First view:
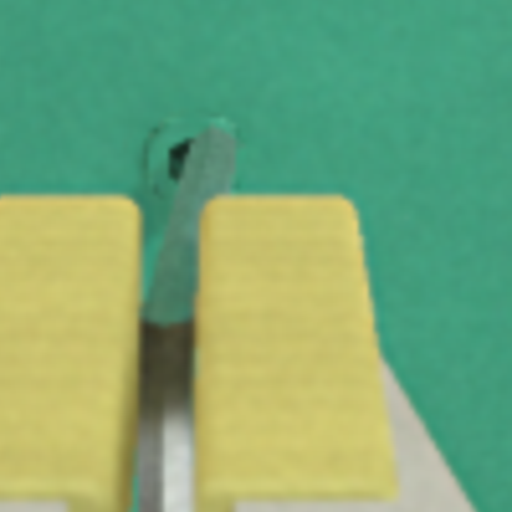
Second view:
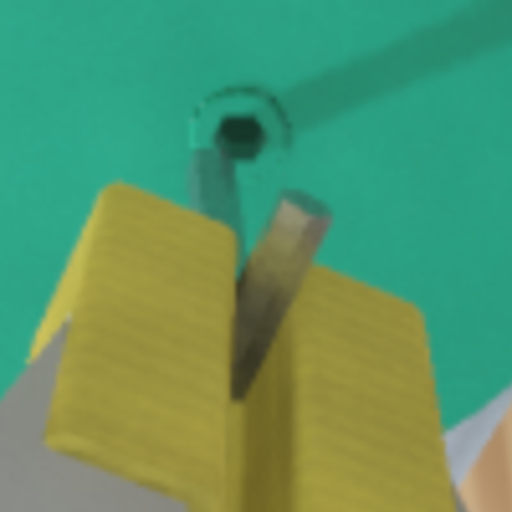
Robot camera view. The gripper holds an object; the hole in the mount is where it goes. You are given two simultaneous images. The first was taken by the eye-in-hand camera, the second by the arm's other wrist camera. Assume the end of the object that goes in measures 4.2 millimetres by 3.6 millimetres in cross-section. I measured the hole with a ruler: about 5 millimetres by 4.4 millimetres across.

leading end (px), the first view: (214, 149)
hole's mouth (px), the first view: (195, 163)
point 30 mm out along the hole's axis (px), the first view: (189, 319)
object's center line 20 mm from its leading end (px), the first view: (190, 245)
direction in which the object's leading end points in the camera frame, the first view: [0.08, -0.21, 0.97]
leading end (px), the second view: (210, 165)
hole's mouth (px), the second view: (239, 138)
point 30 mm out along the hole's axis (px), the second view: (231, 273)
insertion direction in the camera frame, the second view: [0.00, -0.21, 0.98]
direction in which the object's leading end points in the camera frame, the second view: [-0.08, -0.25, 0.97]
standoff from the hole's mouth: 3.0 mm
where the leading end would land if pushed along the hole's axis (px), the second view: (211, 154)
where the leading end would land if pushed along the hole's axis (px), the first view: (215, 136)

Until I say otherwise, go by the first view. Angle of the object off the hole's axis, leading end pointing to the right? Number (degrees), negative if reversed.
5

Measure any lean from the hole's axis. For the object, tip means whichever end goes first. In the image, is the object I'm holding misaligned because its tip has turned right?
Yes

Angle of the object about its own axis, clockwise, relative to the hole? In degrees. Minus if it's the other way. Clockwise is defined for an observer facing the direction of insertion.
-5

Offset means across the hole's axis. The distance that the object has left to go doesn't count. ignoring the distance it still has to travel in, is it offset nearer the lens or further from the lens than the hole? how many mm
nearer the lens, 2.4 mm

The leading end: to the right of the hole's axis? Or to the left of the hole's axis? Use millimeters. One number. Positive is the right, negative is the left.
1.6

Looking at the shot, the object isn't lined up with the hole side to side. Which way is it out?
Right

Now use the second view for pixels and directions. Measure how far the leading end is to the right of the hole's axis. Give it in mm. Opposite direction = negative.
-2.4

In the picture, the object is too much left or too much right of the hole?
Too much left

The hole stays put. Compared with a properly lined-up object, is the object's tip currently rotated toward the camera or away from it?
The tip is rotated 2° toward the camera.
